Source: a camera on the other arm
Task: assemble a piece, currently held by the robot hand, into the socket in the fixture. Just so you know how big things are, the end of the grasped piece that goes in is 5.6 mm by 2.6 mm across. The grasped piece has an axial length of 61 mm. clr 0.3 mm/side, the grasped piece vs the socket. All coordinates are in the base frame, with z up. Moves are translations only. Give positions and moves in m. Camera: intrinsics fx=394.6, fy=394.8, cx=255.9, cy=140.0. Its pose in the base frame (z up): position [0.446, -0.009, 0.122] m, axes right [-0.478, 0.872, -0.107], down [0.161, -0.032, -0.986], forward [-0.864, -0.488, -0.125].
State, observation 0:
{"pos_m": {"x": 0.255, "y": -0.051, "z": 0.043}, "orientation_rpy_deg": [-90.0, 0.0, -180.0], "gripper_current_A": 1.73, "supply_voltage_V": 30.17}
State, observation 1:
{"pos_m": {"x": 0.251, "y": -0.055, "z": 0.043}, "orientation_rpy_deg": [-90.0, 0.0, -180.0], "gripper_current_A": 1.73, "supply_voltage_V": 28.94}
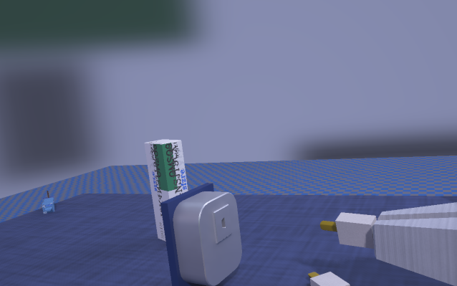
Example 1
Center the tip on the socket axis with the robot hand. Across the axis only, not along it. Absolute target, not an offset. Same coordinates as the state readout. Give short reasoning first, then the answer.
Now at {"x": 0.251, "y": -0.055, "z": 0.043}
Move by {"x": 0.010, "y": 0.000, "z": 0.001}
x: 0.251 + 0.010 = 0.261
y: -0.055 + 0.000 = -0.055
z: 0.043 + 0.001 = 0.044
Answer: {"x": 0.261, "y": -0.055, "z": 0.044}
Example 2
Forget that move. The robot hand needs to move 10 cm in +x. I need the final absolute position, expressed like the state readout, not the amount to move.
{"x": 0.351, "y": -0.055, "z": 0.043}
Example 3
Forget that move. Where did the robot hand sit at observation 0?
{"x": 0.255, "y": -0.051, "z": 0.043}
